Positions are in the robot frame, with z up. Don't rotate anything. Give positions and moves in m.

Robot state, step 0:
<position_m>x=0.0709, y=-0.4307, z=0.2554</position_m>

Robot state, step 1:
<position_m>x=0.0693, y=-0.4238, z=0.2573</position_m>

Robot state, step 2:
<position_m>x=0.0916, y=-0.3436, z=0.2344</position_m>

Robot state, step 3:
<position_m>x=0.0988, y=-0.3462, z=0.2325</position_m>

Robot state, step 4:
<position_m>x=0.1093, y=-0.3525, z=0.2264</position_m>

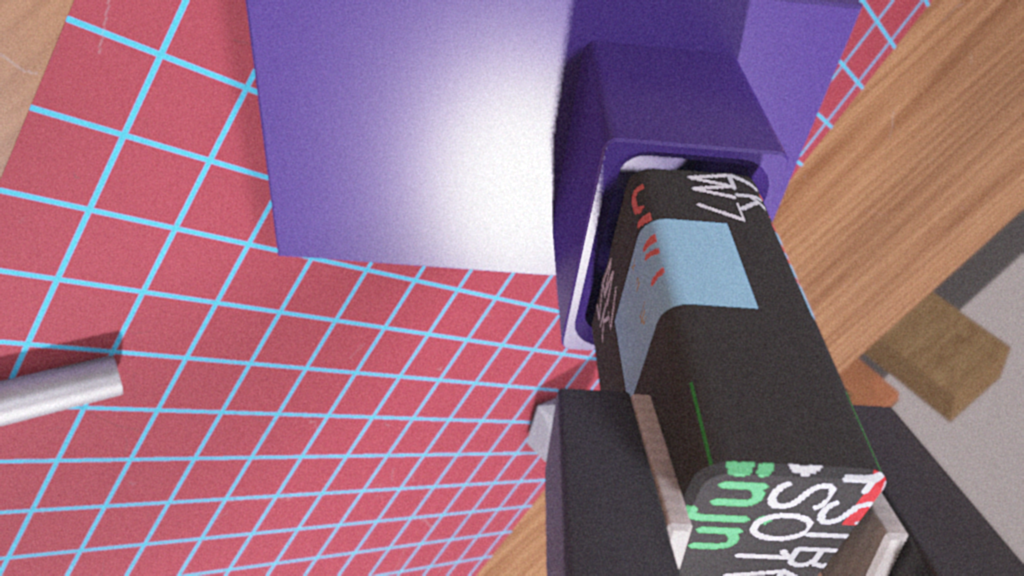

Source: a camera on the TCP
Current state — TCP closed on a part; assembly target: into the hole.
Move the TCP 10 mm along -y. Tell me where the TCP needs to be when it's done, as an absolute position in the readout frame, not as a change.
x=0.1093, y=-0.3625, z=0.2264
